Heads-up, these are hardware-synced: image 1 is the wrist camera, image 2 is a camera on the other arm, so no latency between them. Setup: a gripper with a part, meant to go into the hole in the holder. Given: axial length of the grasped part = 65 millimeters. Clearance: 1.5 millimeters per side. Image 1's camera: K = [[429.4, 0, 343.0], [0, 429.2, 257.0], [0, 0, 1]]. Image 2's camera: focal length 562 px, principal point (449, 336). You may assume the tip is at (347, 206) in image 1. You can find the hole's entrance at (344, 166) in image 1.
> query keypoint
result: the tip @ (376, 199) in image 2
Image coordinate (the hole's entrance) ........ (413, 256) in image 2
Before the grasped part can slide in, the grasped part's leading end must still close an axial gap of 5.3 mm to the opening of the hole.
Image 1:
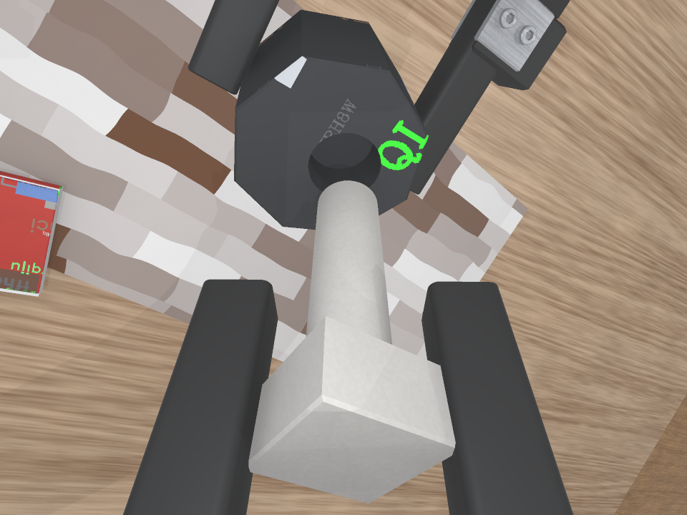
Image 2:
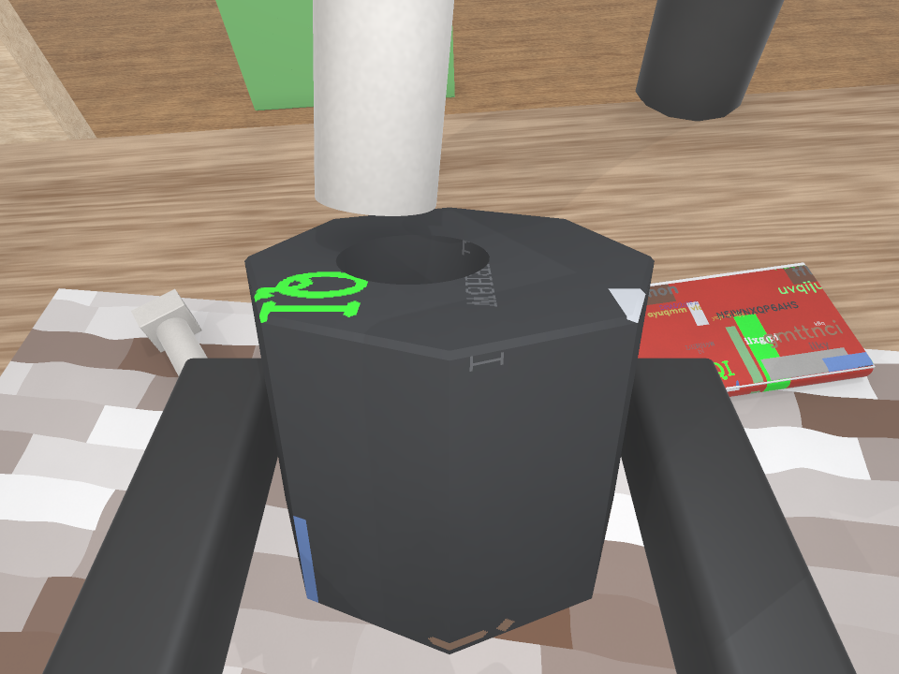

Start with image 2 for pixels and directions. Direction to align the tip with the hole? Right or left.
Right

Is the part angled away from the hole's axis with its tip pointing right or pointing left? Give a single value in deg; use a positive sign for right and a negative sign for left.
-6

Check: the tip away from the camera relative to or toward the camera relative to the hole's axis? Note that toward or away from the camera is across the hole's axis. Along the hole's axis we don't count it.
Away

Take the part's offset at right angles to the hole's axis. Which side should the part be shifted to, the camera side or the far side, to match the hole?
The camera side, 7.6 mm.

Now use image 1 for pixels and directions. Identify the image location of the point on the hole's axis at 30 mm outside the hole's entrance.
(356, 244)

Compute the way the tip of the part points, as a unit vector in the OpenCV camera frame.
[0.00, -0.64, 0.76]

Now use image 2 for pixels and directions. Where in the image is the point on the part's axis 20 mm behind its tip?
(383, 22)

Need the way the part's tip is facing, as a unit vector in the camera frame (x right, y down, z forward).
[-0.10, 0.89, 0.45]

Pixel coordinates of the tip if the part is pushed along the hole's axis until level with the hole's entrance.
(378, 239)

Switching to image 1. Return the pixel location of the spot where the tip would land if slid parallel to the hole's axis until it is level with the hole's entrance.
(345, 195)

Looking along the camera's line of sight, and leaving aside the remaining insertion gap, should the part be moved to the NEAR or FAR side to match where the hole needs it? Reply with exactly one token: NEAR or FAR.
NEAR

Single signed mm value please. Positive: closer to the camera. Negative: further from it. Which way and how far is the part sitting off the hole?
-8.6

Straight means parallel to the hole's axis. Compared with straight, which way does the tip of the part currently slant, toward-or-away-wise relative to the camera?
Away from the camera

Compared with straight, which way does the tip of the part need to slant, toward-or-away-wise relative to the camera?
Toward the camera
